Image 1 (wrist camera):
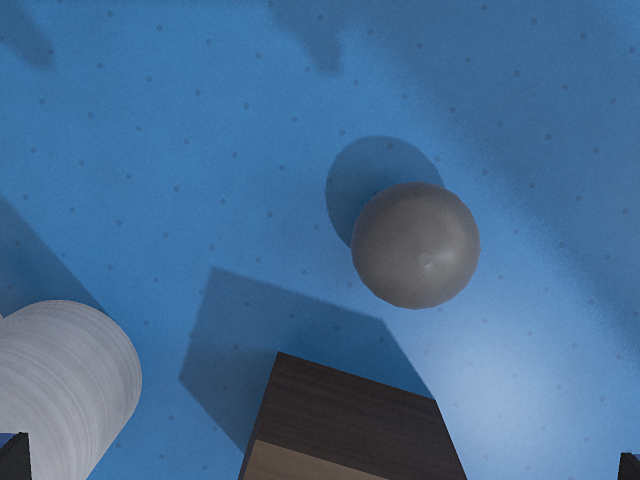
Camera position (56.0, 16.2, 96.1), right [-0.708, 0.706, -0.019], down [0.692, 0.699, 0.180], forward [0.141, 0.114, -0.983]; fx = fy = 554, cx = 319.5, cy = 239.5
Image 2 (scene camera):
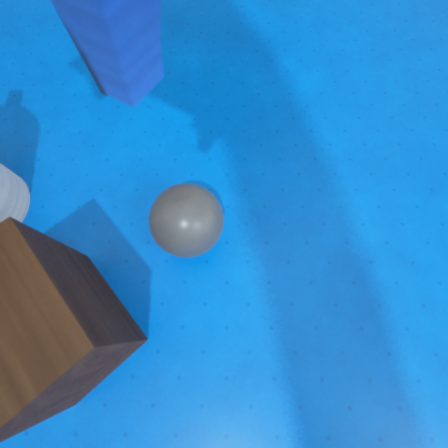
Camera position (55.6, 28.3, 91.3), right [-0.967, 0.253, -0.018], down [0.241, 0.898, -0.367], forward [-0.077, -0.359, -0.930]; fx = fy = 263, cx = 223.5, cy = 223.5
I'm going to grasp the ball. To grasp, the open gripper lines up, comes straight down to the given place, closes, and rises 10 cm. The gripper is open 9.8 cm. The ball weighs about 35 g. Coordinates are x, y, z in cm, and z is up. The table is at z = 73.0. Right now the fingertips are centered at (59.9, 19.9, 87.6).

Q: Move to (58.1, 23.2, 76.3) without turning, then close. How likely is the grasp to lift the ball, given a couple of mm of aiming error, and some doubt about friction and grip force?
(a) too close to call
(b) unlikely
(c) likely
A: b

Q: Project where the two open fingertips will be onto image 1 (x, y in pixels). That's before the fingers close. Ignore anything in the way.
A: (290, 309) and (555, 317)

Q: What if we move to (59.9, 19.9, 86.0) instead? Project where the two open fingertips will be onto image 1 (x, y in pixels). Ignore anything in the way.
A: (75, 409) and (573, 425)
